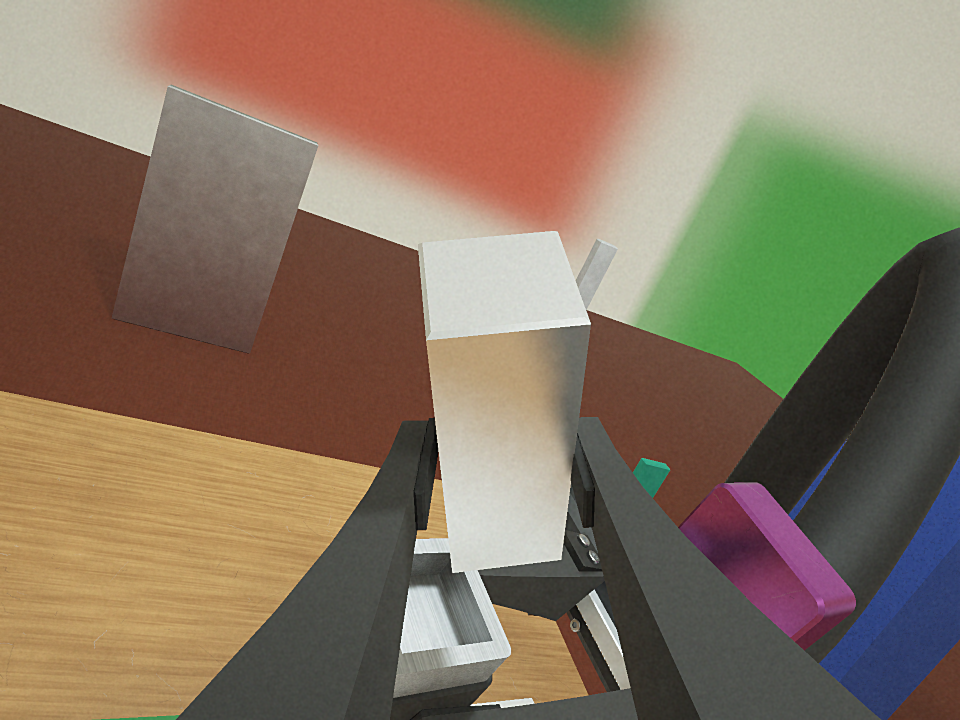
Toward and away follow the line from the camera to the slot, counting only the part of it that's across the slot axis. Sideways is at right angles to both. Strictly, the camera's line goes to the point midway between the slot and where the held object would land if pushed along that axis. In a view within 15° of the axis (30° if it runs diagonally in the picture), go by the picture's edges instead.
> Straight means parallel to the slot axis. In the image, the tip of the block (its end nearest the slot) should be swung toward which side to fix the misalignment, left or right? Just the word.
left
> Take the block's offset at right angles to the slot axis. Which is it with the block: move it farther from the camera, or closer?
Move it farther from the camera, 2 mm.
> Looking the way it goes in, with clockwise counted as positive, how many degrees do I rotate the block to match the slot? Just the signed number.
-15
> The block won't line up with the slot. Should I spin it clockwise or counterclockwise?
Spin it 15° counterclockwise.
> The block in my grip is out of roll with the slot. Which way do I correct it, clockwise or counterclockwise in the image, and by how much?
Counterclockwise, by 15°.
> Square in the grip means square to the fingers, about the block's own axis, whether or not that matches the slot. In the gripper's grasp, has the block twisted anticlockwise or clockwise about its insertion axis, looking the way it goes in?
Anticlockwise
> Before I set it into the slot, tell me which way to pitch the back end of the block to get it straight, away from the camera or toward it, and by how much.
Away from the camera by 27°
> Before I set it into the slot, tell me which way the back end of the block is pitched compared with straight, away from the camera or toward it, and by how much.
Toward the camera by 27°
